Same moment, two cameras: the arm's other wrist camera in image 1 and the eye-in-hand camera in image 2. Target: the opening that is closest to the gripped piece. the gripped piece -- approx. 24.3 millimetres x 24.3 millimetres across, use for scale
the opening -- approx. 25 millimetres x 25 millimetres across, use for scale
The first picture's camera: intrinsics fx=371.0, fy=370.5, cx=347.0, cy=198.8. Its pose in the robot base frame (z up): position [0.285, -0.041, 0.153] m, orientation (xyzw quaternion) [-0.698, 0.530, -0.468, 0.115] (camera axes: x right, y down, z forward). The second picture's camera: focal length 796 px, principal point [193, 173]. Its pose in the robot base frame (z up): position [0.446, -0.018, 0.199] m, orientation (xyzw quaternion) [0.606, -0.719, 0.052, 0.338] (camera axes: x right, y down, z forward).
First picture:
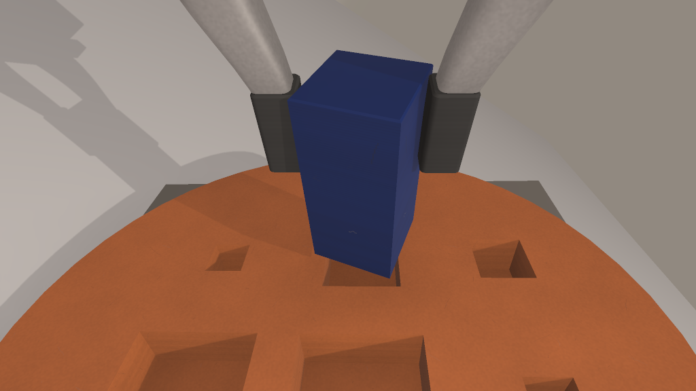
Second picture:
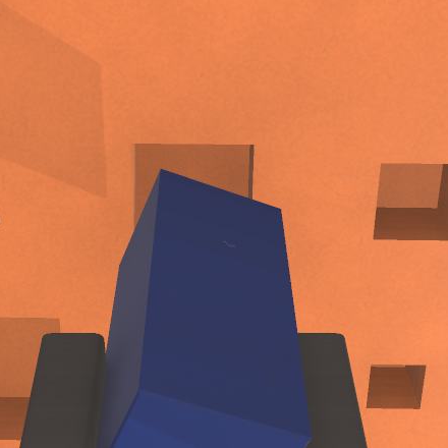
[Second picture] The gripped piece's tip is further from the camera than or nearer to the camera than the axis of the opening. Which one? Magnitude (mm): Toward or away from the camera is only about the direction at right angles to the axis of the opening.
2 mm further

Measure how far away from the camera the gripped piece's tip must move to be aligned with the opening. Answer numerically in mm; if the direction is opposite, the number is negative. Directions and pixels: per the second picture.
-2
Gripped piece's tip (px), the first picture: [365, 236]
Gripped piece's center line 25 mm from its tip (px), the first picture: [365, 179]
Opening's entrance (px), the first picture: [361, 257]
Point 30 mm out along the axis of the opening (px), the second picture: [187, 274]

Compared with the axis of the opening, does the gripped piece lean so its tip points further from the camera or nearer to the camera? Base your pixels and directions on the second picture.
Nearer

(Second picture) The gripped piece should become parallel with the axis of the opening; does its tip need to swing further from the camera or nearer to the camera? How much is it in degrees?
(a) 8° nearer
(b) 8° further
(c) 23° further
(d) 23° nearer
b
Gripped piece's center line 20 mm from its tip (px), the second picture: [196, 305]
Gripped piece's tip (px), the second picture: [198, 236]
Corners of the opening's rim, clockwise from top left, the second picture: [129, 143], [254, 144], [250, 253], [133, 252]
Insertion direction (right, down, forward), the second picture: [0.02, -0.40, 0.92]
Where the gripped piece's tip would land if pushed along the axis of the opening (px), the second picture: [199, 209]
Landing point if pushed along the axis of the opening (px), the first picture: [366, 262]

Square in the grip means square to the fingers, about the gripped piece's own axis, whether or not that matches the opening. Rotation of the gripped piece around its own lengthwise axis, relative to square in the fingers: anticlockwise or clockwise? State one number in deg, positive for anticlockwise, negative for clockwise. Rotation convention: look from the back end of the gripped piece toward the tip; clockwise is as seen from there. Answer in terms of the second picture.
-21

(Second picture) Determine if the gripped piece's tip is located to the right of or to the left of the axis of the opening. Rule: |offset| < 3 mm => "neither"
neither

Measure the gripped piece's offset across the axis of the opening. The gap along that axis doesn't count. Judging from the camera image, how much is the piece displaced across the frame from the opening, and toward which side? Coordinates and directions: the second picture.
2 mm toward the right

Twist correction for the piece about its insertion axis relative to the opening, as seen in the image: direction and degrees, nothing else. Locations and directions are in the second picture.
counterclockwise 21°
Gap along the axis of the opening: 12 mm
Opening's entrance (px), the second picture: [191, 200]

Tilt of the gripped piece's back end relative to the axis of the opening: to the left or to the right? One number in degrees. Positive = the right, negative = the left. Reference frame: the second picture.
1
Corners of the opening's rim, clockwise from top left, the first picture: [328, 232], [395, 232], [400, 286], [322, 286]
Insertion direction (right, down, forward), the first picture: [0.04, 0.79, 0.61]
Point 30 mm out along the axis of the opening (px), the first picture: [359, 186]

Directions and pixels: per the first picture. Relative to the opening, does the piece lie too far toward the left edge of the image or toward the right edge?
It lies too far toward the right edge.

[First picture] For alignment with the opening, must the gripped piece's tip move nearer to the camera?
No

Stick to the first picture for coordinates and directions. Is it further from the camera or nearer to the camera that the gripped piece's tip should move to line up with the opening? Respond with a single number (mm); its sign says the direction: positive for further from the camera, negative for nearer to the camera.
2
